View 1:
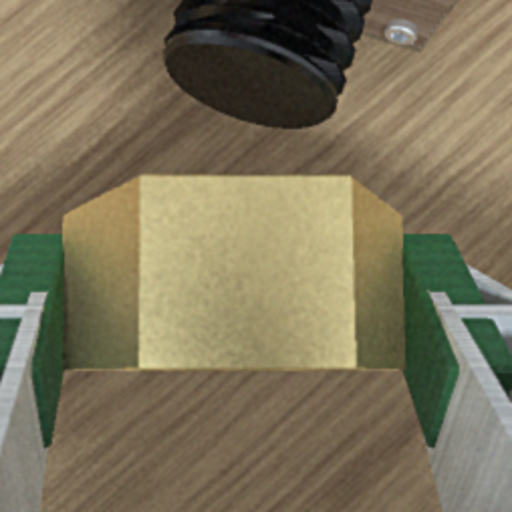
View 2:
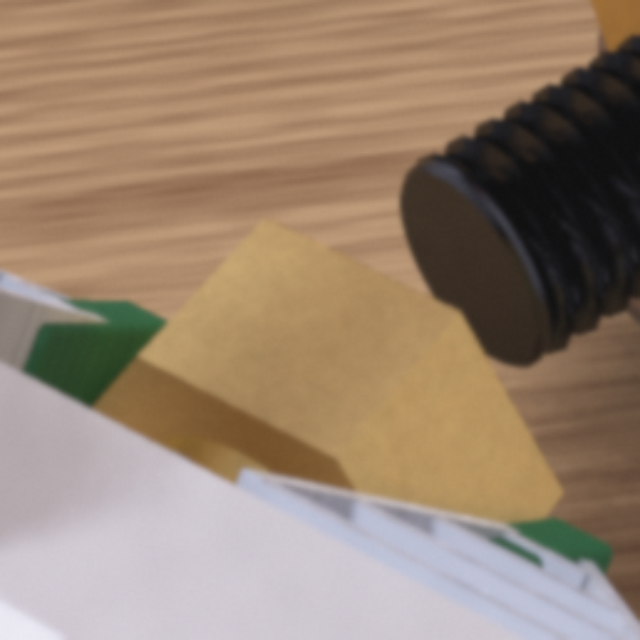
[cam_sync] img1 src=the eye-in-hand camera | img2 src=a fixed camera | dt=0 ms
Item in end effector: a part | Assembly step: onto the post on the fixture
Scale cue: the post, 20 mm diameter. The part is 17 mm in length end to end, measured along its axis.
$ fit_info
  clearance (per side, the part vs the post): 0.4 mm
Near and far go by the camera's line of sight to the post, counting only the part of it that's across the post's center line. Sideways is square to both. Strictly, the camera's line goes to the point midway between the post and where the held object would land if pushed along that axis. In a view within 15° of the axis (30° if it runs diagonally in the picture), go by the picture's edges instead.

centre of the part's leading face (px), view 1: [232, 213]
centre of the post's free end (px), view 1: [246, 89]
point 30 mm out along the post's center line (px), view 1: [154, 360]
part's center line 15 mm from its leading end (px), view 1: [233, 350]
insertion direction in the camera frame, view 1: [0.32, -0.94, 0.11]
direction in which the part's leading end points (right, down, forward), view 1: [0.00, -0.99, 0.11]
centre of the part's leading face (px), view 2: [372, 392]
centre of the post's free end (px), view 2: [466, 269]
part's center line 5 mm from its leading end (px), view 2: [337, 434]
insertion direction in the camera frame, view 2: [0.80, -0.43, 0.43]
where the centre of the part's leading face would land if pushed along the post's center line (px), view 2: [487, 321]
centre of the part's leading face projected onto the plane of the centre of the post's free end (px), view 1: [266, 111]
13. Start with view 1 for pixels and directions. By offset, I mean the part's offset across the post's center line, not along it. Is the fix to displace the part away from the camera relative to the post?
No
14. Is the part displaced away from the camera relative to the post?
Yes
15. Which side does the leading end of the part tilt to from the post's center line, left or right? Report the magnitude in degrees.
left, 19°
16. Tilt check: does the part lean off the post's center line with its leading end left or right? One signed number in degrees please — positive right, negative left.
-19
